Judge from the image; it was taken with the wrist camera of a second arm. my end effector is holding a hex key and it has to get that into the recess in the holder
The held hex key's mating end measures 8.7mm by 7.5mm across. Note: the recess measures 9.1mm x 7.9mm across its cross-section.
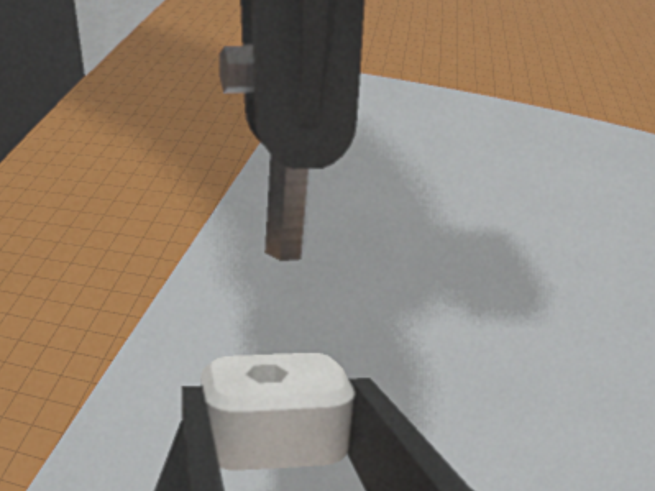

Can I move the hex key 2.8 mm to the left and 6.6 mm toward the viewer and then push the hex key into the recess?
No. Swing the hex key's back end 2° to the left and 11° away from the viewer, pivoting on its tip. Turn it 7° clockwise, as seen from its back end. Then make that move, and slide it straight in.
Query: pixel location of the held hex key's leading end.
[285, 253]
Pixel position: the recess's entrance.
[267, 373]
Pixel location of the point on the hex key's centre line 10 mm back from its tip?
[288, 208]
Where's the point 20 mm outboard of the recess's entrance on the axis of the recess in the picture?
[270, 282]
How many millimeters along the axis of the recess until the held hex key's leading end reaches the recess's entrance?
23.8 mm
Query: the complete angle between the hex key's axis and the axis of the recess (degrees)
11
